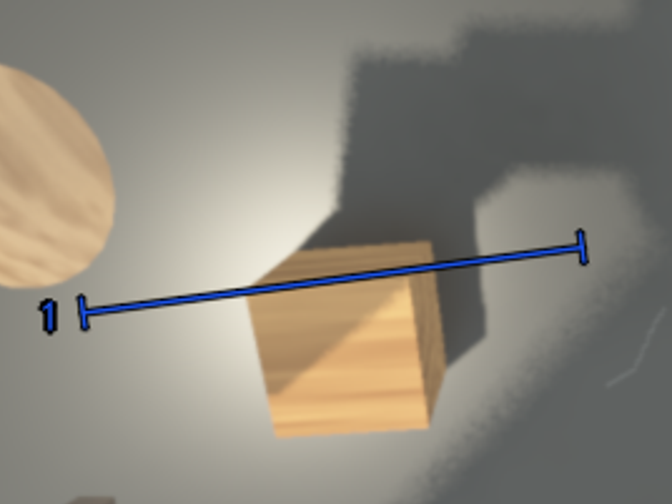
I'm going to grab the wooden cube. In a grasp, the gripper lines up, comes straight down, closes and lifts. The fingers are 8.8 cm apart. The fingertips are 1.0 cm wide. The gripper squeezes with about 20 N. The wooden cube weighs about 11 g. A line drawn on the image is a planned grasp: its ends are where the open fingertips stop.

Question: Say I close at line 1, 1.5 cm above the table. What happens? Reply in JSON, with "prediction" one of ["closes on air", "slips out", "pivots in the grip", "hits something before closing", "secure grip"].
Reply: {"prediction": "secure grip"}
